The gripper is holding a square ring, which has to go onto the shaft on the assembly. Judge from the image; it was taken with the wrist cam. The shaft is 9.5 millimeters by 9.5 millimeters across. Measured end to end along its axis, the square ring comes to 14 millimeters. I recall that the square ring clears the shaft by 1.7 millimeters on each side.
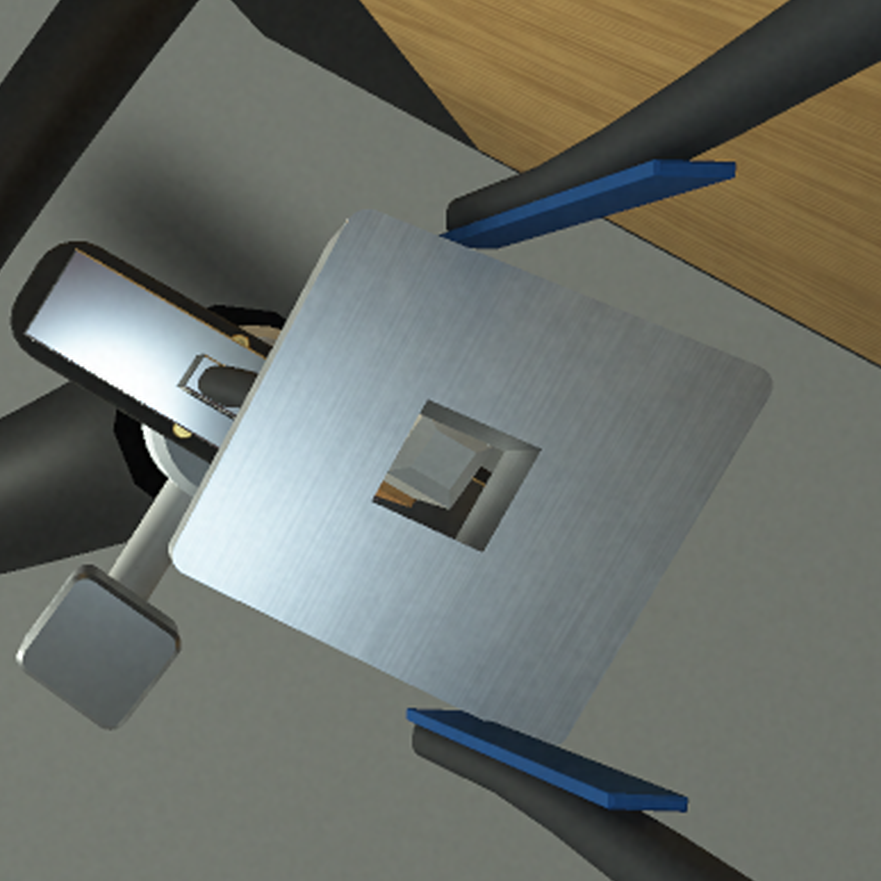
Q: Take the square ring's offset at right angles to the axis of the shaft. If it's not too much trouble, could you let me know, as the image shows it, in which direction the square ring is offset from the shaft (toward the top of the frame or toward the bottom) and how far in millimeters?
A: Toward the bottom of the frame, 2 mm
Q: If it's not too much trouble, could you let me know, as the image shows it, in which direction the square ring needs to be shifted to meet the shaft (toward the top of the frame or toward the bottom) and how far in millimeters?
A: Toward the top of the frame, 2 mm
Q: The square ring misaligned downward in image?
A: Yes
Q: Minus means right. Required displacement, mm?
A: -4 mm
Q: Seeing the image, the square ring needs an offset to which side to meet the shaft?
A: The right
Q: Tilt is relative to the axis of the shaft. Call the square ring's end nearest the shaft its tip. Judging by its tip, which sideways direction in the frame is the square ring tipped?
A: Right
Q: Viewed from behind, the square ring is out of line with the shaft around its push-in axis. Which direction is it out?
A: Counterclockwise
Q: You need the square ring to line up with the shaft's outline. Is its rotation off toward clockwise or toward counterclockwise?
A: It's off toward counterclockwise.
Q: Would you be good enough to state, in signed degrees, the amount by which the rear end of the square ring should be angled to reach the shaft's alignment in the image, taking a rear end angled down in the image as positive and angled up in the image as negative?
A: +4°
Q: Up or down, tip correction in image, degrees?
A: Up 4°
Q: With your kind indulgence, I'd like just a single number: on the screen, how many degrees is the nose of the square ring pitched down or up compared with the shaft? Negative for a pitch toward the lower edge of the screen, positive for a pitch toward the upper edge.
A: -4°
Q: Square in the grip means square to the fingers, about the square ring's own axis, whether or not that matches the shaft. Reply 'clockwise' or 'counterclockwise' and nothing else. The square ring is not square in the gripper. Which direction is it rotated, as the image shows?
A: clockwise
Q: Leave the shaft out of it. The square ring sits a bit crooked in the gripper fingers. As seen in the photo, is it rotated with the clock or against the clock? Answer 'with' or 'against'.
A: with
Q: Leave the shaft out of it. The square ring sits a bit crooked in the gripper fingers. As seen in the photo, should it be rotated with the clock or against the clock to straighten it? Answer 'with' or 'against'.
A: against
